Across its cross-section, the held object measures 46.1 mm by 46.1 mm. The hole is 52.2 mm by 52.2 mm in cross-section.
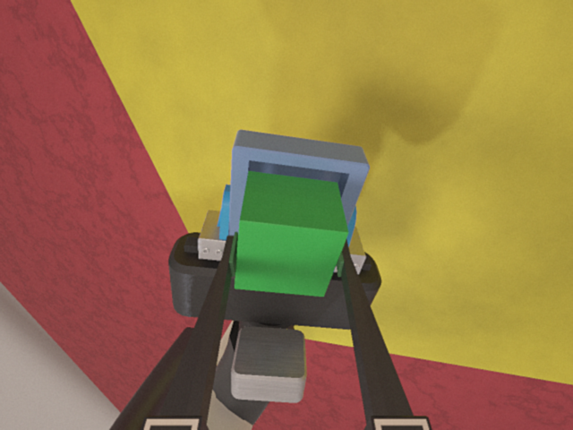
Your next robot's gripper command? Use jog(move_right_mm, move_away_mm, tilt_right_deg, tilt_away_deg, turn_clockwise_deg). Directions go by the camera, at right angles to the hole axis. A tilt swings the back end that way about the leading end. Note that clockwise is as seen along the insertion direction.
jog(2.9, -0.8, 0, 0, 0)
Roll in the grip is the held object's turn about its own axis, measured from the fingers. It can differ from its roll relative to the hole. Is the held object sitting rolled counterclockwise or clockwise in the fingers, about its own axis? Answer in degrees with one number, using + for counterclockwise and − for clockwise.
-8.7
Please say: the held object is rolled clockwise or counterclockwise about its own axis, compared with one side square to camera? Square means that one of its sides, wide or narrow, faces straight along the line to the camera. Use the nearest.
clockwise
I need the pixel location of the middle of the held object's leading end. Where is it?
(286, 210)
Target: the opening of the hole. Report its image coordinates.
(291, 206)
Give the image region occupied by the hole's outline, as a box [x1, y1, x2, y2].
[242, 160, 349, 243]
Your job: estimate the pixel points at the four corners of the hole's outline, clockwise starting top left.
(248, 160), (349, 173), (326, 243), (242, 234)
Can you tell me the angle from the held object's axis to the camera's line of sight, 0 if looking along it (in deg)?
39.2 degrees
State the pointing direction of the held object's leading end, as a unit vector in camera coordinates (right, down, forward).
[0.00, -0.64, 0.77]
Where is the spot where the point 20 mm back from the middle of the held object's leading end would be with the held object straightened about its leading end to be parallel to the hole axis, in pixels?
(286, 235)
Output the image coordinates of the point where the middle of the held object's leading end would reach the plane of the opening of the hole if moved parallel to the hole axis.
(286, 207)
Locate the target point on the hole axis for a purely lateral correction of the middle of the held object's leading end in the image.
(291, 209)
